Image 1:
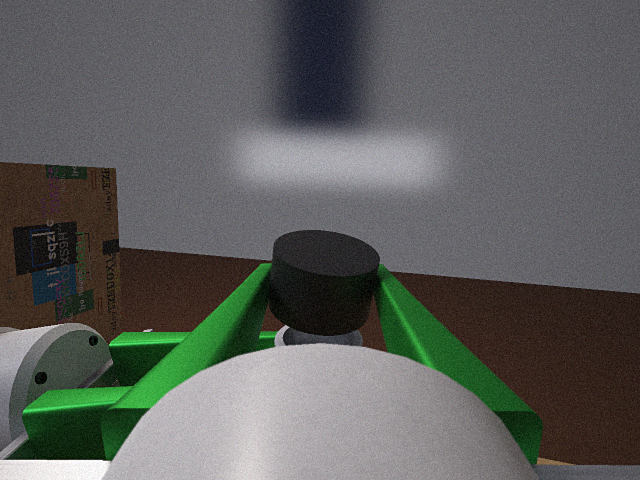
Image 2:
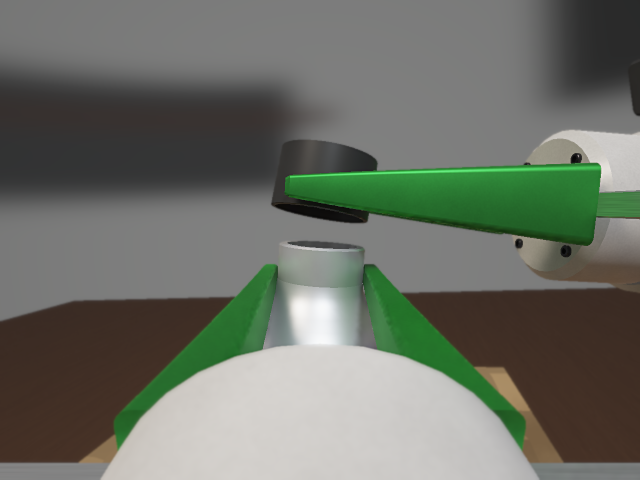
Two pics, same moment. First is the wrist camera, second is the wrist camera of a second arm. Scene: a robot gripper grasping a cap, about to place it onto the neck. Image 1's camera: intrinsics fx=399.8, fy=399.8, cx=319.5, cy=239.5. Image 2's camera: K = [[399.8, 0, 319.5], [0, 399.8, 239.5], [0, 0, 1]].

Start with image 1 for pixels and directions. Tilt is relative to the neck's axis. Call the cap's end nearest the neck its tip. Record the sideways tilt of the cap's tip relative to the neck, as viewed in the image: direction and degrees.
Left, 7°

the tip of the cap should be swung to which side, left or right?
right

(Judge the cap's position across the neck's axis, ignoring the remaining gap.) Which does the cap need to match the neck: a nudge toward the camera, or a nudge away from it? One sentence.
It needs a nudge toward the camera.

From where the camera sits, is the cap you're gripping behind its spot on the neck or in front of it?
Behind

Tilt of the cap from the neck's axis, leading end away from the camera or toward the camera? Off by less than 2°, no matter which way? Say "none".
Away
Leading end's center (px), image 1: [318, 305]
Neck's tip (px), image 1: [318, 336]
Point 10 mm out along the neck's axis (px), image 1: [318, 314]
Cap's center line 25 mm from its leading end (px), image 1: [326, 250]
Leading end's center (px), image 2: [319, 214]
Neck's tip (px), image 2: [322, 244]
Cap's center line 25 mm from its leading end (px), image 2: [329, 157]
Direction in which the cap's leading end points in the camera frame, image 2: [-0.18, 0.98, -0.05]
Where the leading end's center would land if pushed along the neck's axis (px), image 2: [317, 244]
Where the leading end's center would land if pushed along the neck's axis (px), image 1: [318, 333]

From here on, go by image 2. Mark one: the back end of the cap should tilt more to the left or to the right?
left

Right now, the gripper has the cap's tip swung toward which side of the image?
Left
